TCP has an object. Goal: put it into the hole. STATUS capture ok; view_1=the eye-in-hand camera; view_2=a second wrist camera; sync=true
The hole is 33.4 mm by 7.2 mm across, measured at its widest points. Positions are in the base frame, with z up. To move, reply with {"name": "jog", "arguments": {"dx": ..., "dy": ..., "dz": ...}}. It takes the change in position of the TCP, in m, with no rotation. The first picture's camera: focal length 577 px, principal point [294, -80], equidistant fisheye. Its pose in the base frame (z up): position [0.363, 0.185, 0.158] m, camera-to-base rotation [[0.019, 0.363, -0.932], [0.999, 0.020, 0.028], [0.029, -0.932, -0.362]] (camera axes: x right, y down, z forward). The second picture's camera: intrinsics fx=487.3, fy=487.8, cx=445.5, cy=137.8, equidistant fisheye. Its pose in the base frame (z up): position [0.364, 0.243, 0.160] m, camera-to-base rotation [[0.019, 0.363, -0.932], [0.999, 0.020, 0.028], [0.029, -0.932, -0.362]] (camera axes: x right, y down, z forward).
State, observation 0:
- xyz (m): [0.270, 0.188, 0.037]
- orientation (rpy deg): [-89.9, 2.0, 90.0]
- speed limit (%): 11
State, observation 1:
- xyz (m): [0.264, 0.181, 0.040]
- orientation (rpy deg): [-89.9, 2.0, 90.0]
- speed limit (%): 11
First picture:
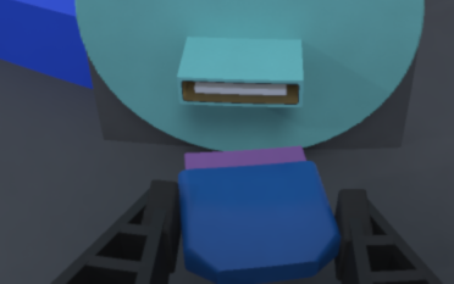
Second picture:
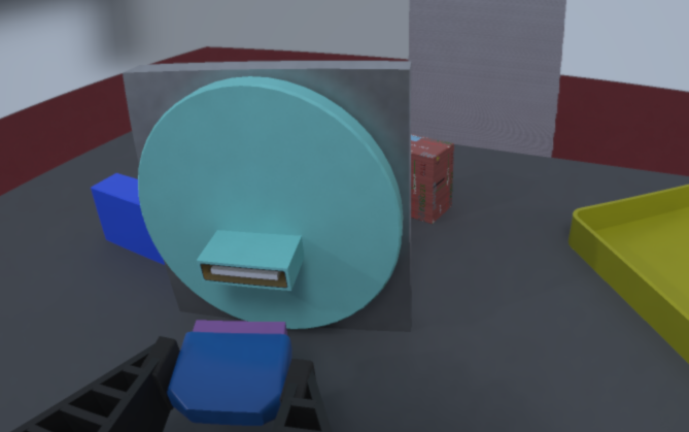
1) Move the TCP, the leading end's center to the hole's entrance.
{"name": "jog", "arguments": {"dx": -0.014, "dy": -0.001, "dz": 0.013}}

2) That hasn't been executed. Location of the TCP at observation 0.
[0.270, 0.188, 0.037]

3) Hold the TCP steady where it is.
{"name": "jog", "arguments": {"dx": 0.000, "dy": 0.000, "dz": 0.000}}

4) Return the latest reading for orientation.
[-89.9, 2.0, 90.0]
